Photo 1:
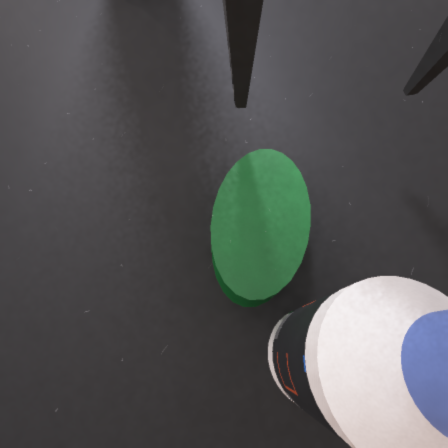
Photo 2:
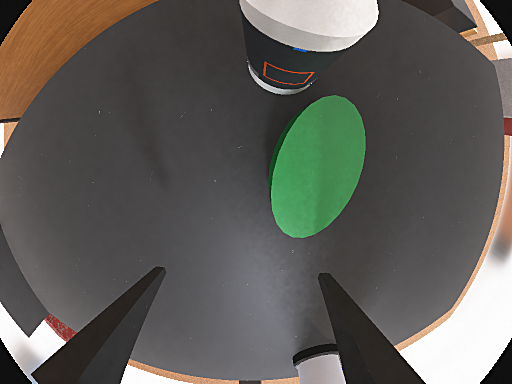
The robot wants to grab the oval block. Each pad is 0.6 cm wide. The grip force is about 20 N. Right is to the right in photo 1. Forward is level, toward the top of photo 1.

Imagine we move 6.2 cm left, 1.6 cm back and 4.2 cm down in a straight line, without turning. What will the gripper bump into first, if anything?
Nothing
